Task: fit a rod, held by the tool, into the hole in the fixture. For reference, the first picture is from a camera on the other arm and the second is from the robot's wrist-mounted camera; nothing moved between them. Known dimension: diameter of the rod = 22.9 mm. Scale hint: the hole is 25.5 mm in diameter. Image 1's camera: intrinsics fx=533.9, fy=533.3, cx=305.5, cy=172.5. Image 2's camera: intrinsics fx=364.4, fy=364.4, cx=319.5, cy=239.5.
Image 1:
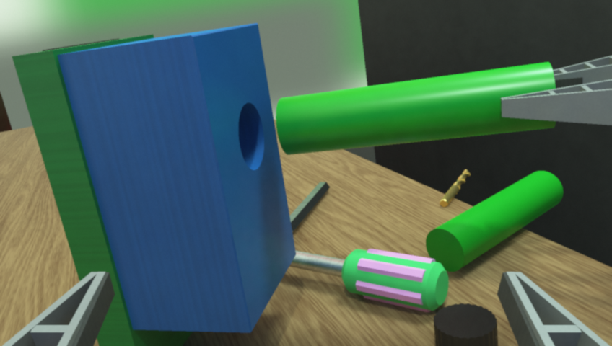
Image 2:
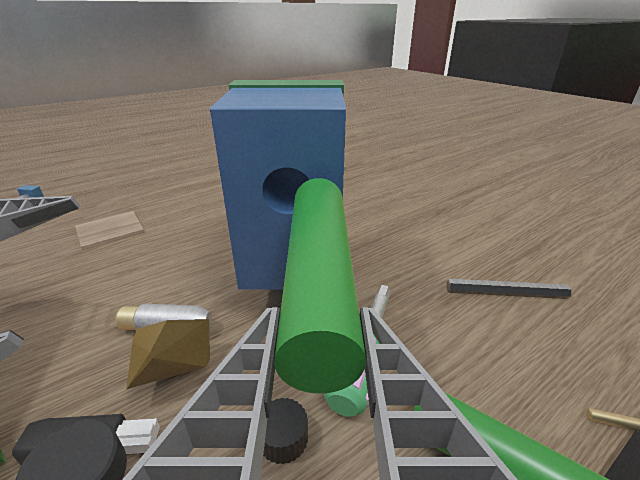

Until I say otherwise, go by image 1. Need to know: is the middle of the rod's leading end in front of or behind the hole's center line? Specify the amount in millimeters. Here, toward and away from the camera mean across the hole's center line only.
Behind, 15 mm
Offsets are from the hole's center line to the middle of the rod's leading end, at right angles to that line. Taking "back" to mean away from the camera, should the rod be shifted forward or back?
forward
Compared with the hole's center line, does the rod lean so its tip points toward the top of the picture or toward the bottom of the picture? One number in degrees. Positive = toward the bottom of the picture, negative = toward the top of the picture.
2
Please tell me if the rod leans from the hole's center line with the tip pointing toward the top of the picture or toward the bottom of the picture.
Down
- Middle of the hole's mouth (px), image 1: (252,136)
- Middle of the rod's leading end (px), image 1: (285,126)
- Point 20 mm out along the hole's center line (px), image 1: (302,132)
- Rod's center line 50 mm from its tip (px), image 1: (412,111)
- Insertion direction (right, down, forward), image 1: [-0.96, 0.06, 0.28]
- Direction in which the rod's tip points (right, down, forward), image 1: [-0.96, 0.09, 0.28]
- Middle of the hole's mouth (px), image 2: (287,191)
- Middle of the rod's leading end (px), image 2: (318,200)
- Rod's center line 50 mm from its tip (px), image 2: (319,258)
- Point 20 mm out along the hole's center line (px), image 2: (284,210)
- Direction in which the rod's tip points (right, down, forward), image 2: [-0.01, -0.51, 0.86]
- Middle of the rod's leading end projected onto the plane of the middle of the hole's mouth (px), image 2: (318,193)
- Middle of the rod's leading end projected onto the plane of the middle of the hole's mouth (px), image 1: (265,128)
